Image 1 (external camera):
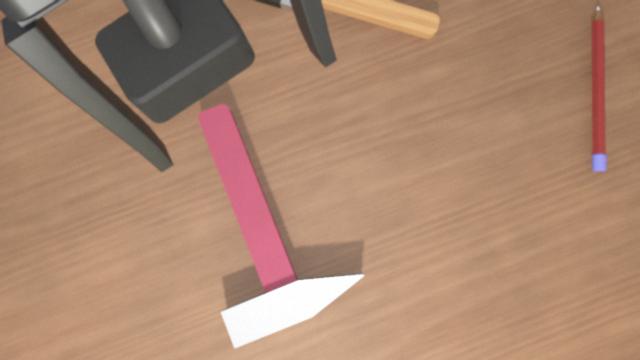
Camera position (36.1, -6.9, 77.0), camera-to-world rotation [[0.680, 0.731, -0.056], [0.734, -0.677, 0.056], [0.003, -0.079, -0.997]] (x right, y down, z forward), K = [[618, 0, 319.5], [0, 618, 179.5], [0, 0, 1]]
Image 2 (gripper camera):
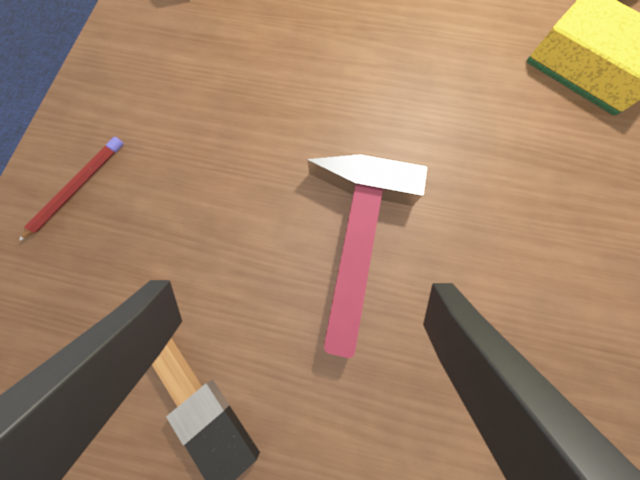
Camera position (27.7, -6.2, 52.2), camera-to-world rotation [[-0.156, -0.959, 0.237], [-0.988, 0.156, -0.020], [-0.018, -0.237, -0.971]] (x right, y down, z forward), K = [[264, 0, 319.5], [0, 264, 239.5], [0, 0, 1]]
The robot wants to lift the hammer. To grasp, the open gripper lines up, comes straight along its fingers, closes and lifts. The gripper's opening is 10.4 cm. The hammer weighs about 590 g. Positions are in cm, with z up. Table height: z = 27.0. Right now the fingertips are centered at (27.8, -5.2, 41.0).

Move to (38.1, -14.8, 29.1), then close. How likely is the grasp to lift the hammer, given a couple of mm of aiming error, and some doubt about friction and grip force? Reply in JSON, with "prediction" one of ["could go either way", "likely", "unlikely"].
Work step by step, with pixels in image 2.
Open fingertips: (341, 177) and (452, 178)
Their height above the table: 2.1 cm
Way in: a finger hits the hammer at (342, 175).
Answer: {"prediction": "unlikely"}

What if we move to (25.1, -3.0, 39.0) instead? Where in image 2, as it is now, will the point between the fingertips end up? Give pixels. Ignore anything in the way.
(264, 371)

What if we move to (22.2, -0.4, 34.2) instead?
(245, 411)

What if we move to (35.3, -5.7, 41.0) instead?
(288, 144)

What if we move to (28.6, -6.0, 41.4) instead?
(315, 281)

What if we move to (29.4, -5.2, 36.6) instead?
(303, 277)

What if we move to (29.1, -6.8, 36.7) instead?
(330, 277)

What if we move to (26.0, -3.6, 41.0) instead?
(267, 356)

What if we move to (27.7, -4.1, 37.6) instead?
(284, 309)
